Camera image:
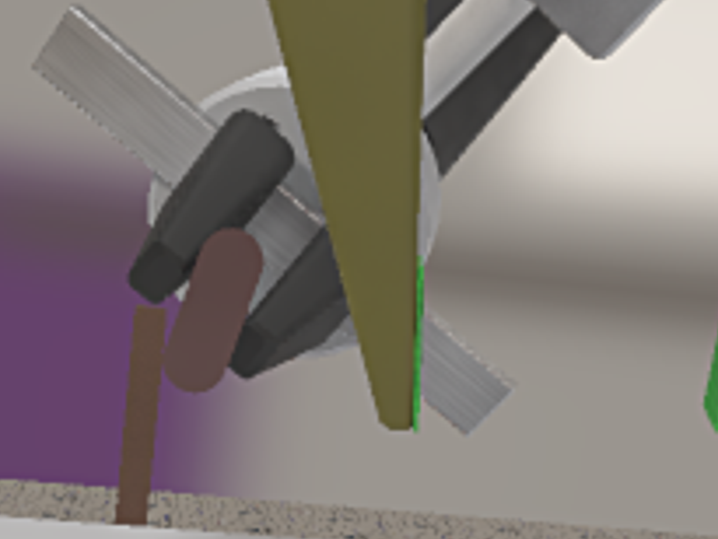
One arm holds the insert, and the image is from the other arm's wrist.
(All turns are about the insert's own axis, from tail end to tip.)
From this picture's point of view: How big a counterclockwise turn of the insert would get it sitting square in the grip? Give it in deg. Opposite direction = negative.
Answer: -19
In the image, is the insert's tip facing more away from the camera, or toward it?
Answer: Toward
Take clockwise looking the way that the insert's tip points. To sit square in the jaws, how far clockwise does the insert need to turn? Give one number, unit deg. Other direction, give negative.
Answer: -19
